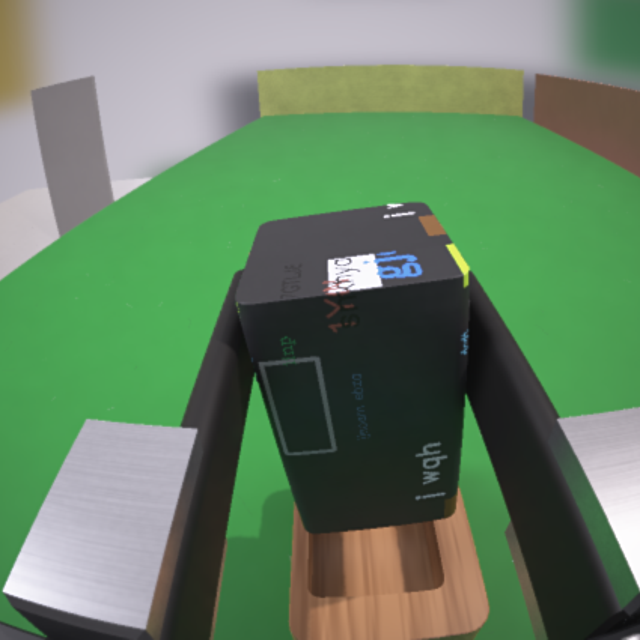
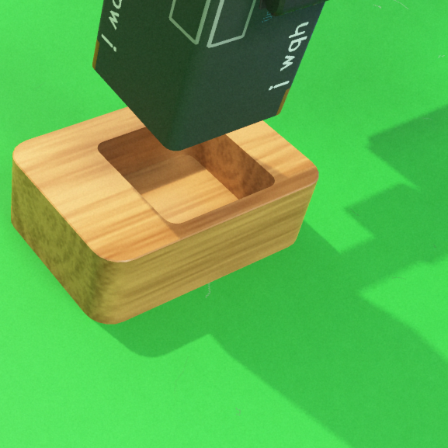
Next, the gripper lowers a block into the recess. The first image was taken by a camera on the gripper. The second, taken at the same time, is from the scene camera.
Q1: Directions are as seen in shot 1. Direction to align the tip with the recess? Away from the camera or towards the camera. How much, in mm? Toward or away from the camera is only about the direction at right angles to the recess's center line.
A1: towards, 6.1 mm
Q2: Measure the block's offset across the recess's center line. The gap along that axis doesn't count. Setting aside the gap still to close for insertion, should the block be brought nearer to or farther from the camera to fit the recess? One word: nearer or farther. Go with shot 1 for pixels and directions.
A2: nearer
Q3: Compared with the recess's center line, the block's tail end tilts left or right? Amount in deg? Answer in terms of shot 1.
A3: left, 5 degrees
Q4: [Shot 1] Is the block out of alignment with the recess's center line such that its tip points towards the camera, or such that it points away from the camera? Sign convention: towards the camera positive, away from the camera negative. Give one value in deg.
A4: -1
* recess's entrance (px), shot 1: [373, 539]
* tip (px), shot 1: [374, 470]
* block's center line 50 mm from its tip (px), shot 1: [357, 330]
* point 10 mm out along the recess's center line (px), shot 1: [374, 523]
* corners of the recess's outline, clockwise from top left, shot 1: [309, 493], [426, 486], [446, 588], [307, 597]
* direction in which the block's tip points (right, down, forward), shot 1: [0.14, 0.89, 0.44]
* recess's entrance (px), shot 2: [185, 163]
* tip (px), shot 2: [186, 87]
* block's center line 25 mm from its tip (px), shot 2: [207, 12]
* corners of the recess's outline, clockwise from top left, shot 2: [92, 145], [197, 108], [280, 182], [172, 226]
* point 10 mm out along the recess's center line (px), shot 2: [191, 138]
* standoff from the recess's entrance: 30.2 mm
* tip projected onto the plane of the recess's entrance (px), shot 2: [169, 169]
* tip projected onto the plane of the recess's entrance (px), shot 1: [371, 524]
